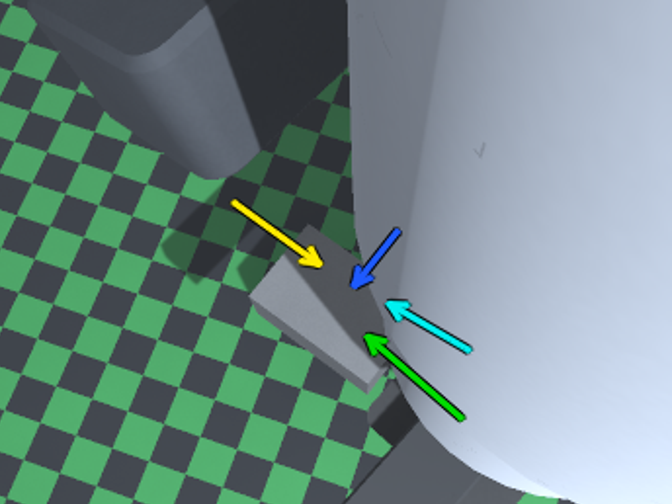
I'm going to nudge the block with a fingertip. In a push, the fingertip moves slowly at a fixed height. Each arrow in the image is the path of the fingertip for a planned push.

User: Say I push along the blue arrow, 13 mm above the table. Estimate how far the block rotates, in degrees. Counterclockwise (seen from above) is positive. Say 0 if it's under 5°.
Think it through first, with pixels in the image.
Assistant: The push goes from (397, 231) to (354, 285).
In the image, it goes mostly down.
The center of mass is at (338, 310).
The push's line passes through the center of mass.
Pushing down, through the center of mass, slides it with almost no turn.
Answer: 0
